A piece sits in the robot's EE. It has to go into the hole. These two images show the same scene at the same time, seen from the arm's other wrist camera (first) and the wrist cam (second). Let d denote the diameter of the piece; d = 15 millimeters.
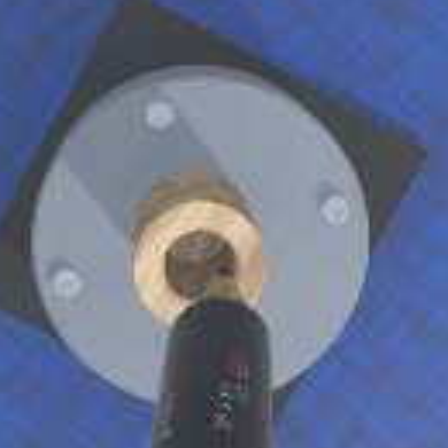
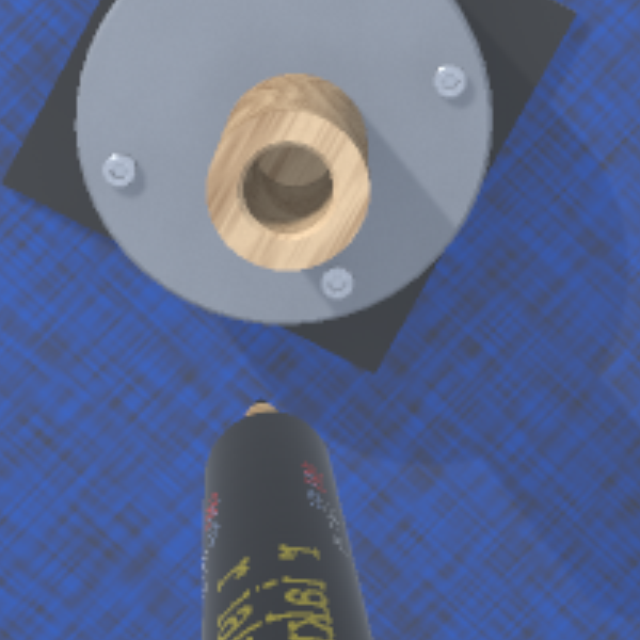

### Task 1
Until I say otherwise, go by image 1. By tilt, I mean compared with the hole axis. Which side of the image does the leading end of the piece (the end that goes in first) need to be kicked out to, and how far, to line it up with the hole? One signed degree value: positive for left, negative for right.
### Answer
6°

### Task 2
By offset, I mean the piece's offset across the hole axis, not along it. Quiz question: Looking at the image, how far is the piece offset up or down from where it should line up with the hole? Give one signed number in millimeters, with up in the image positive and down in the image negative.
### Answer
+14.8 mm

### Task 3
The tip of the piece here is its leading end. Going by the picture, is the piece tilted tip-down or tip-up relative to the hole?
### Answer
tip-up

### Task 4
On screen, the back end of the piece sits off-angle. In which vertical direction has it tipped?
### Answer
Down

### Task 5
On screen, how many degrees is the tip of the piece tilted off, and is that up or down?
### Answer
7°, up

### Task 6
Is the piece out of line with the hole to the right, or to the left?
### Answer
right

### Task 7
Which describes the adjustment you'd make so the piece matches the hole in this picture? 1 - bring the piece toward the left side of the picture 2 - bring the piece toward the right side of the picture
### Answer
1
